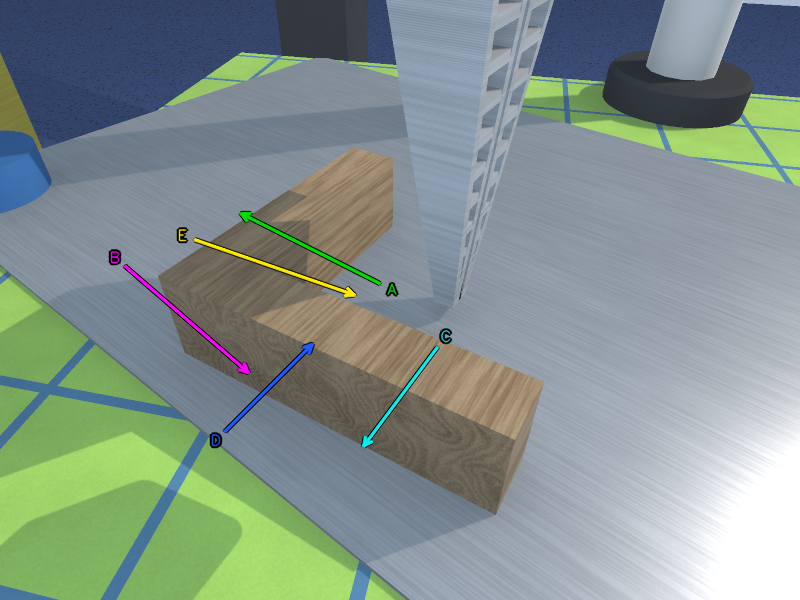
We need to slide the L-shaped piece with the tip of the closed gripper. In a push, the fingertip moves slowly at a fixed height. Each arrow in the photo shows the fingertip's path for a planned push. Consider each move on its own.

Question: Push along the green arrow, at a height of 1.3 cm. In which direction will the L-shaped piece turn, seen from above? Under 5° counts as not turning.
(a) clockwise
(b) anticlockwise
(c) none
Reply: b

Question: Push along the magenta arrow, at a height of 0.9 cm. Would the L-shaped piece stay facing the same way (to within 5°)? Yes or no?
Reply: No
